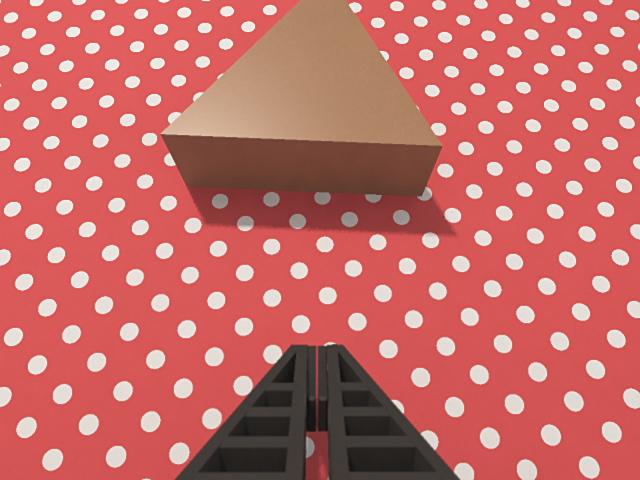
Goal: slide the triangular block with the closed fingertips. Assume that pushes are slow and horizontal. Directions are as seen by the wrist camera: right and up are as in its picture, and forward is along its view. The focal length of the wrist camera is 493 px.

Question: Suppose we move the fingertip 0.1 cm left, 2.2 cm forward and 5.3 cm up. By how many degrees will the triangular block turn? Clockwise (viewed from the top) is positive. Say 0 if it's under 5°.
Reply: 0

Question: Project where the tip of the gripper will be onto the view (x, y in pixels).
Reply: [314, 125]

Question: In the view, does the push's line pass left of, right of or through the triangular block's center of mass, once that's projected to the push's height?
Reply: Through it

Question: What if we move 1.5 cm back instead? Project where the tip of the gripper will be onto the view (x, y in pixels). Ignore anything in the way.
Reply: [316, 381]

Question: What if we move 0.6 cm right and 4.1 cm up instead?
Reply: [346, 160]

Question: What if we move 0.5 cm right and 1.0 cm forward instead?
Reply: [338, 348]

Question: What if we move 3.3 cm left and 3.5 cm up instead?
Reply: [155, 188]

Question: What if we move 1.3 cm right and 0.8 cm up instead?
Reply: [379, 318]
